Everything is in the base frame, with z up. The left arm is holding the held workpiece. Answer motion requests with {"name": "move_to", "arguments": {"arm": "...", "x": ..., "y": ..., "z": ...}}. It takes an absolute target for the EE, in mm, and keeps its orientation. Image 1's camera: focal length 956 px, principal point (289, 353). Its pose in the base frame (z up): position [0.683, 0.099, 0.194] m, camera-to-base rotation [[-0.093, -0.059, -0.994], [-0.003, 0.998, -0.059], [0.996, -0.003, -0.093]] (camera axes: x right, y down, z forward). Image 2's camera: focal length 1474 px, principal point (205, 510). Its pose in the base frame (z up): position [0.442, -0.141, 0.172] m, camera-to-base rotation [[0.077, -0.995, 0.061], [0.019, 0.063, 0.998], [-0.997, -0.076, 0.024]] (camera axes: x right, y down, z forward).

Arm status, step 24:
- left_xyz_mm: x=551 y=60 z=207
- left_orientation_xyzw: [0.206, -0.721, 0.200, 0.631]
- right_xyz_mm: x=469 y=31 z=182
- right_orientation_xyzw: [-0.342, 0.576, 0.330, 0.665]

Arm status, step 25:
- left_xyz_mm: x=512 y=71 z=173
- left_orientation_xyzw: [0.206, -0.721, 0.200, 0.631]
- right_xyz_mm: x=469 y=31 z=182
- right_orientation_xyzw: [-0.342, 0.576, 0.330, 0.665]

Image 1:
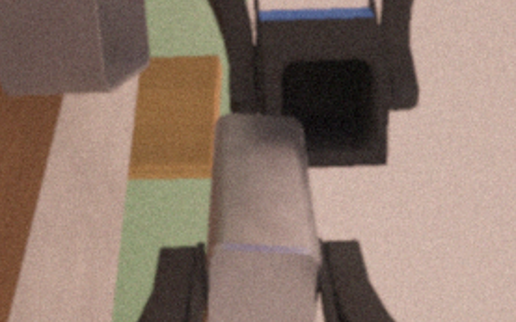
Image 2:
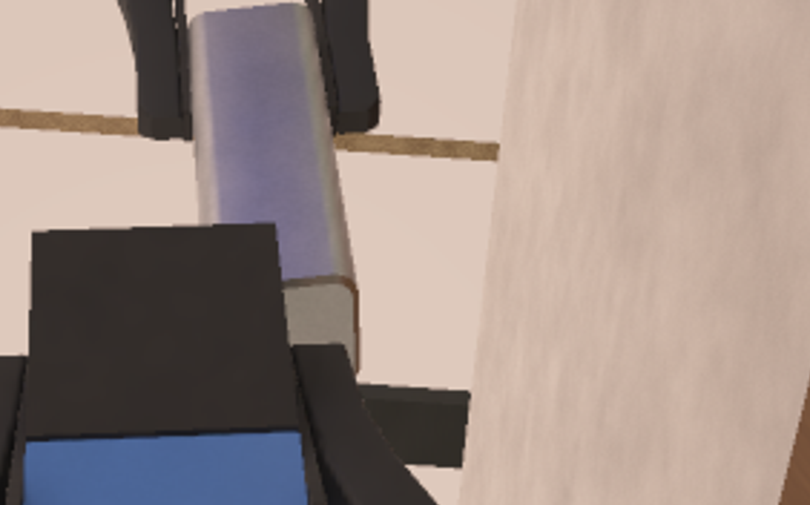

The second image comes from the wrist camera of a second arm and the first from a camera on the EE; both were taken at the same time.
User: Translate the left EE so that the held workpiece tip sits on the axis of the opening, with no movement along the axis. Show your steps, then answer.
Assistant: Now at x=512 y=71 z=173
Move by x=3 y=-9 z=16
x: 512 + 3 = 515
y: 71 - 9 = 62
z: 173 + 16 = 189
Answer: {"name": "move_to", "arguments": {"arm": "left", "x": 515, "y": 62, "z": 189}}
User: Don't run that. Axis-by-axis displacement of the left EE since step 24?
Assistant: x=-39 y=11 z=-34
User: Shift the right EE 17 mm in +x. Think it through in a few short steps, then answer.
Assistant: Now at x=469 y=31 z=182
Move by x=17 y=0 z=0
x: 469 + 17 = 486
y: 31 + 0 = 31
z: 182 + 0 = 182
Answer: {"name": "move_to", "arguments": {"arm": "right", "x": 486, "y": 31, "z": 182}}
